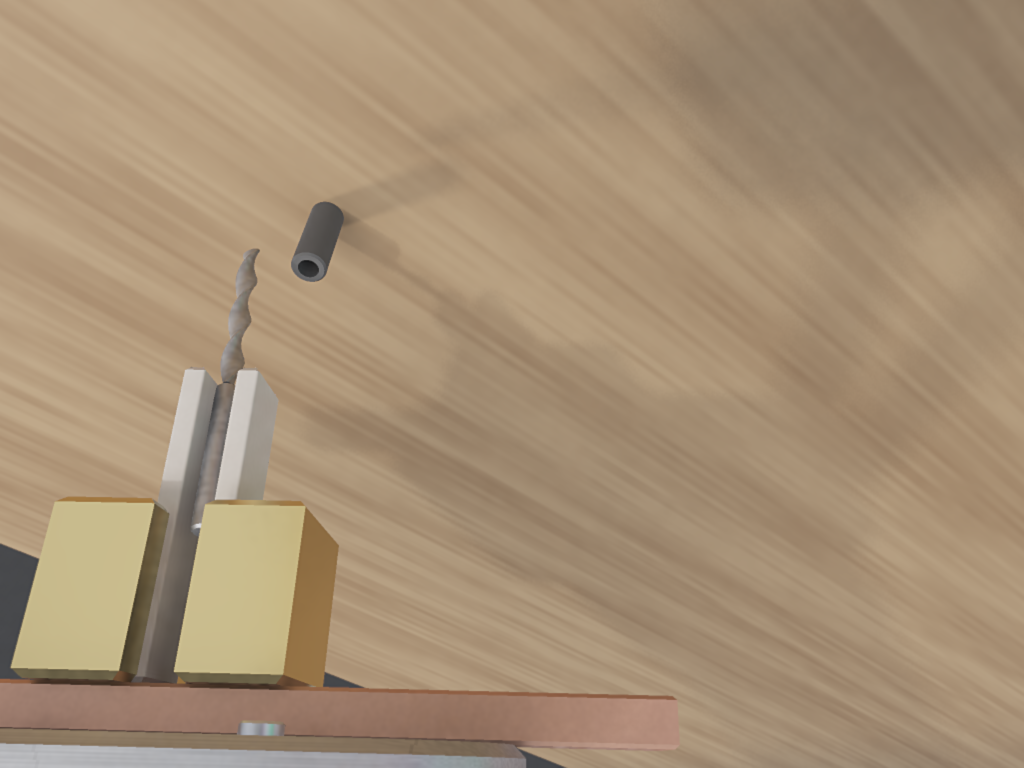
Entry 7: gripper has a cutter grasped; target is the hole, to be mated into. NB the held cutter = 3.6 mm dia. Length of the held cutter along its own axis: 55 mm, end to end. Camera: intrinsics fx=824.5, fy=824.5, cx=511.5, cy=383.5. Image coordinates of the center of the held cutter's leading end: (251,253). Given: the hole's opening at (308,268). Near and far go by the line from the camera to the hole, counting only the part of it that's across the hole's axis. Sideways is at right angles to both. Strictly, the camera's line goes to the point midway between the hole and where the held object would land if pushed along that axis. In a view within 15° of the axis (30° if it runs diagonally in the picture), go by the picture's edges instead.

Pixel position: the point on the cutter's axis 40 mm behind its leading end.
(219,440)
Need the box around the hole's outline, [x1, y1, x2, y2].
[297, 259, 318, 277]
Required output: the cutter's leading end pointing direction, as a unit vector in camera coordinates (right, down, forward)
[-0.08, -0.79, 0.61]
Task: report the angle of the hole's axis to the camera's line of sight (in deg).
38°
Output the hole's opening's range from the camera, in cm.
15.7 cm
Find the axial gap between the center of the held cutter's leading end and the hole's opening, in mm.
3.1 mm
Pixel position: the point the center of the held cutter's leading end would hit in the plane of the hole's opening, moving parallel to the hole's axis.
(255,243)
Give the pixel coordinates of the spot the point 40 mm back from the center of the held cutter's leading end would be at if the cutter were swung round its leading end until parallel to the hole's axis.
(177,413)
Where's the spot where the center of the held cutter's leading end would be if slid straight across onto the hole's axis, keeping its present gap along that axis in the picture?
(304,278)
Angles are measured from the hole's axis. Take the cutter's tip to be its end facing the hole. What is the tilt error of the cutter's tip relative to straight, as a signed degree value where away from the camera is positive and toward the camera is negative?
-5°
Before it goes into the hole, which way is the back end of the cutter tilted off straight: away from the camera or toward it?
The back end is tilted 5° away from the camera.
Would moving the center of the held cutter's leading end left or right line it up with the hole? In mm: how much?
Right, 10.1 mm
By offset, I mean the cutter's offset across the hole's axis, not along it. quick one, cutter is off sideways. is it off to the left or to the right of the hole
to the left
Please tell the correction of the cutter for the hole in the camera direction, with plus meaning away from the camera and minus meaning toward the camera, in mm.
+0.6 mm
